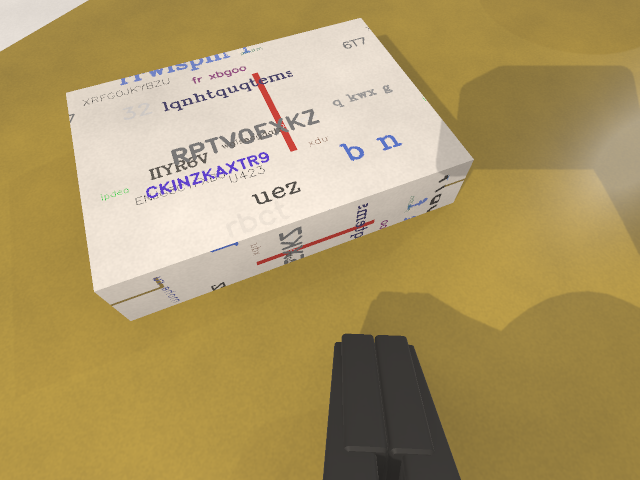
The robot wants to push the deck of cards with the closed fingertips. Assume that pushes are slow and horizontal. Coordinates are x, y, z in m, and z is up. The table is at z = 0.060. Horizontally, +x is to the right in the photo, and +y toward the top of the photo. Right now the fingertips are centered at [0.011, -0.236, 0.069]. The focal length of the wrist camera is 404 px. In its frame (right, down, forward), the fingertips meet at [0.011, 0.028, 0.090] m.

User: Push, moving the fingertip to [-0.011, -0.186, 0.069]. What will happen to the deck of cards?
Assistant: It slides along with almost no turn.

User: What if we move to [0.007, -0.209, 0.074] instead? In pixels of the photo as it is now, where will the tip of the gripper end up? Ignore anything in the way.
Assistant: [351, 254]
